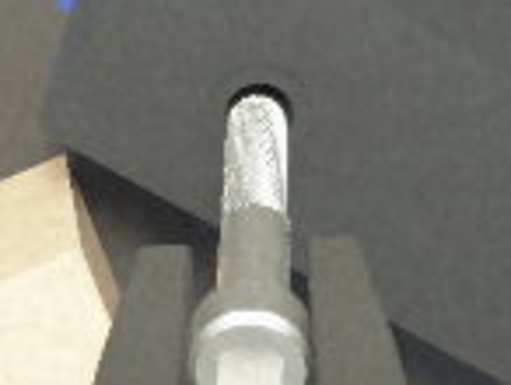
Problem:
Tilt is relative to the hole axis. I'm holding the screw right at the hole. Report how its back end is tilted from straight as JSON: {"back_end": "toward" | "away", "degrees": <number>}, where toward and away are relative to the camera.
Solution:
{"back_end": "toward", "degrees": 3.8}

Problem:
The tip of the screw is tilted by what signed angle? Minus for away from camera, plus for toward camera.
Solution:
-3.8°
